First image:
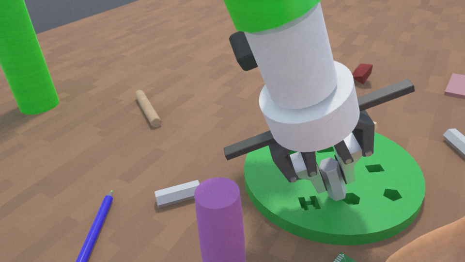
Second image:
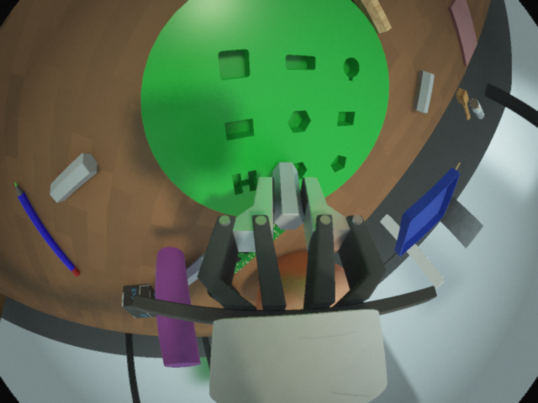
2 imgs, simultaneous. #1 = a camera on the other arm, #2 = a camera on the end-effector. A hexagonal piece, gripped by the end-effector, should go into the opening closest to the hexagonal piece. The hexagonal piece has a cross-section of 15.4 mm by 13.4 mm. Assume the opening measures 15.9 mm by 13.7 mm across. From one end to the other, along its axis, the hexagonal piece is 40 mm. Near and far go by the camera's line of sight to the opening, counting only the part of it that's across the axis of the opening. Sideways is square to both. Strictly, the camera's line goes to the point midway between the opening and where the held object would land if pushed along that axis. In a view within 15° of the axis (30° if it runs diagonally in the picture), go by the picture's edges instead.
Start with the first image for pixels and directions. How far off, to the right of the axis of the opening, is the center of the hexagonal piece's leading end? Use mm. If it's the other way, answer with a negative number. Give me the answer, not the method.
-10.9
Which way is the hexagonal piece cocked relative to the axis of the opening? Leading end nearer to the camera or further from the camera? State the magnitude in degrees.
Further, 16 degrees
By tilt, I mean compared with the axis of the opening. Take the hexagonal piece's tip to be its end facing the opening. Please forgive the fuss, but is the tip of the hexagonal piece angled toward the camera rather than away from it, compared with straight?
No
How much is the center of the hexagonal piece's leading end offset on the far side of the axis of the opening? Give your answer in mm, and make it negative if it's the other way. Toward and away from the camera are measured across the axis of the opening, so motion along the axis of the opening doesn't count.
0.0
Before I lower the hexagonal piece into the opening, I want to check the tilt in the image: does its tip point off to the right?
Yes
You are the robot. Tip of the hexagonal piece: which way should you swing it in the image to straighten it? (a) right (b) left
b
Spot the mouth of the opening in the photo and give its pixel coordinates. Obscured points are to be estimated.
(350, 198)
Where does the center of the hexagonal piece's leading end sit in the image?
(337, 193)
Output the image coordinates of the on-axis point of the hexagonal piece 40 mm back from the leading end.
(328, 164)
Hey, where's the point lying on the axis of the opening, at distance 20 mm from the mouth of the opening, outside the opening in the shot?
(354, 180)
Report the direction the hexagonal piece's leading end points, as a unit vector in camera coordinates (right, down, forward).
[0.37, 0.67, 0.64]
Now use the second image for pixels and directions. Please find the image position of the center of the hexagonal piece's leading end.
(285, 170)
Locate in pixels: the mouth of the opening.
(296, 171)
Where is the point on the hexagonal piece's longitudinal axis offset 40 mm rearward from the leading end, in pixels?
(289, 222)
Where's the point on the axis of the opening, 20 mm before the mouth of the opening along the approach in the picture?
(311, 188)
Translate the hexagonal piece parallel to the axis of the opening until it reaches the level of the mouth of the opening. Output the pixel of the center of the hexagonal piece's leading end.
(283, 168)
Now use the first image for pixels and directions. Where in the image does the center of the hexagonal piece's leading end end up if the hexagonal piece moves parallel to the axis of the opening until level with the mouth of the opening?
(337, 196)
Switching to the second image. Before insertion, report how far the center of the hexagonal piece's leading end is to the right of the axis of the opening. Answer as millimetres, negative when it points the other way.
-5.2
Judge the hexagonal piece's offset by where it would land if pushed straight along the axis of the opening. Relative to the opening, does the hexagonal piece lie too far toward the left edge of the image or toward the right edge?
It lies too far toward the left edge.
